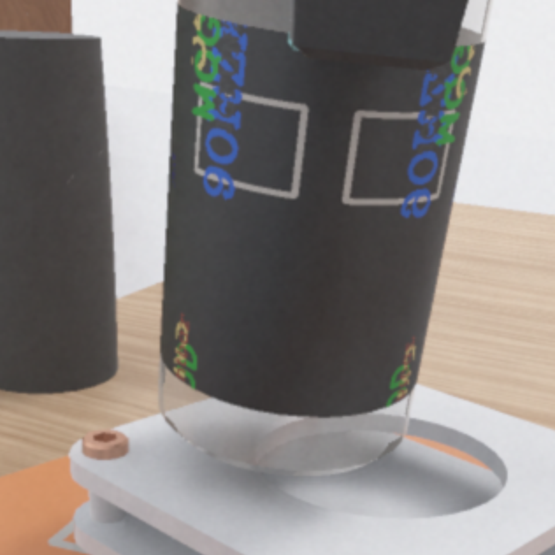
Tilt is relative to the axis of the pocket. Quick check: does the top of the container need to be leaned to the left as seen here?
Yes.
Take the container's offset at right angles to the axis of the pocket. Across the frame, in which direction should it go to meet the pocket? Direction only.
right
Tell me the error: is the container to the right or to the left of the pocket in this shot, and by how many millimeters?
To the left, 13.6 millimeters
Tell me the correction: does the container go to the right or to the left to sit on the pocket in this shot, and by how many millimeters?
To the right, 13.6 millimeters
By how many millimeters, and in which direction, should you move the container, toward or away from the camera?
1.8 mm away from the camera
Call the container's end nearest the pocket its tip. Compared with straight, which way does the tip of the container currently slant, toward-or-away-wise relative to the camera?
Away from the camera
